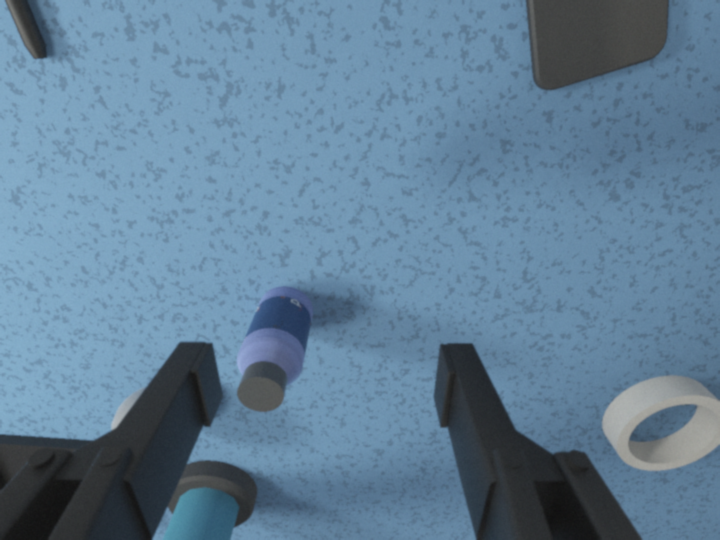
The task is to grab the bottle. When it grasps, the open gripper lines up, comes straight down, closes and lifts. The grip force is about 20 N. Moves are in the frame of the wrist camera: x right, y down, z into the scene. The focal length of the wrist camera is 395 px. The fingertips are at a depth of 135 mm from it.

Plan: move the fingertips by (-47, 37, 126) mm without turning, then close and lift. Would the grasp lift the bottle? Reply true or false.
true

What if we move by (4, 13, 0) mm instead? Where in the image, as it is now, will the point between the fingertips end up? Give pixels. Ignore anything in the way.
(340, 409)

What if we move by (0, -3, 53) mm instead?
(336, 335)

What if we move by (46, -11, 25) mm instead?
(445, 326)

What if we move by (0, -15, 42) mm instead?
(335, 313)
